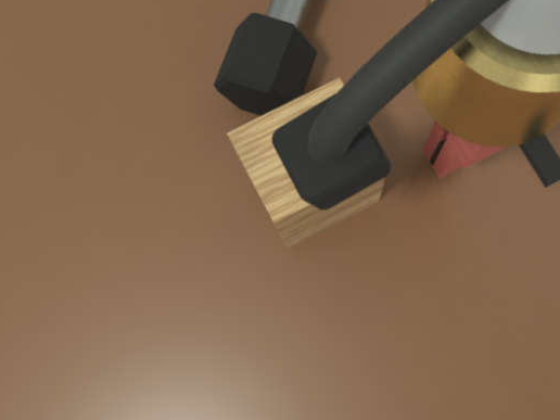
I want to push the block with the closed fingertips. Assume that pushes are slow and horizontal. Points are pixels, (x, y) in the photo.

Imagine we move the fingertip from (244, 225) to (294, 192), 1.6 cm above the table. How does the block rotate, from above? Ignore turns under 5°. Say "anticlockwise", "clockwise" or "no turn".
no turn
